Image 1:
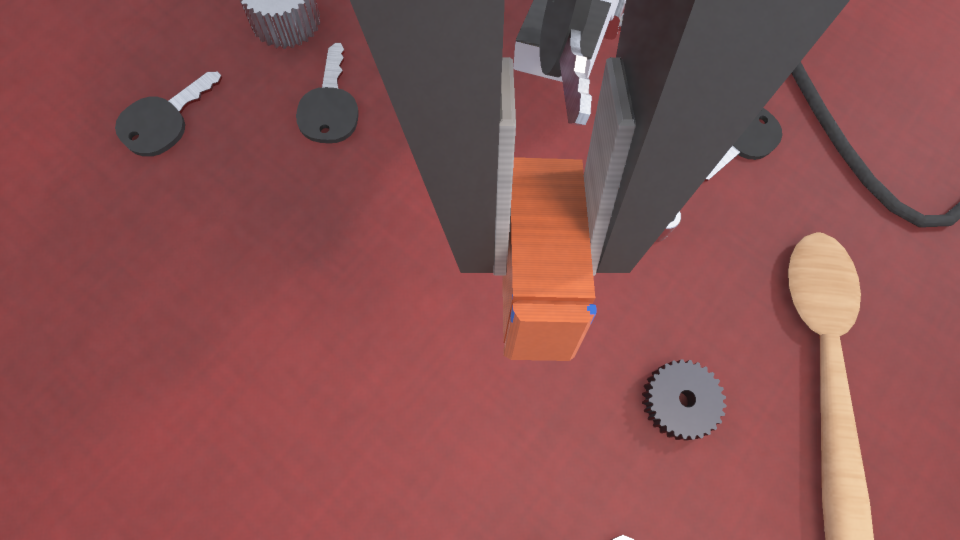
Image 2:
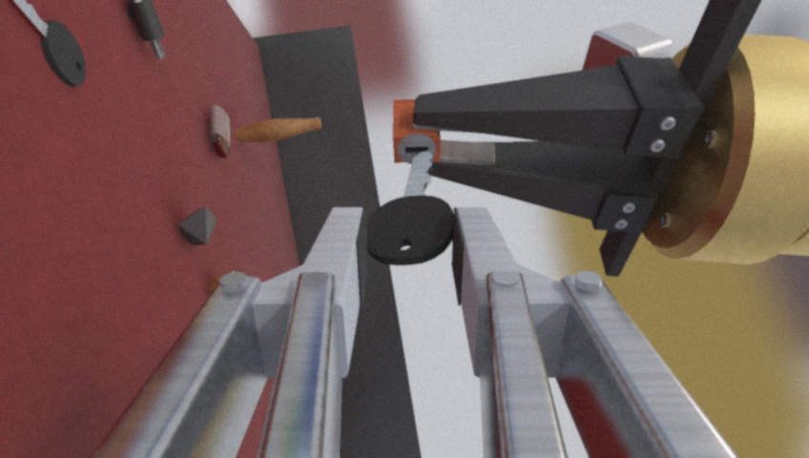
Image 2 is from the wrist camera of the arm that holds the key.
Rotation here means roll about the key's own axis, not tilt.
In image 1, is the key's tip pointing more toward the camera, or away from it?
Toward
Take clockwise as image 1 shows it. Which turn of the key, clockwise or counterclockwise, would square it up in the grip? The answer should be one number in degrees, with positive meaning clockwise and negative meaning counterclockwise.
-12
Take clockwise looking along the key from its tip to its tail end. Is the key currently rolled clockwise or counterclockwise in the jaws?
Clockwise
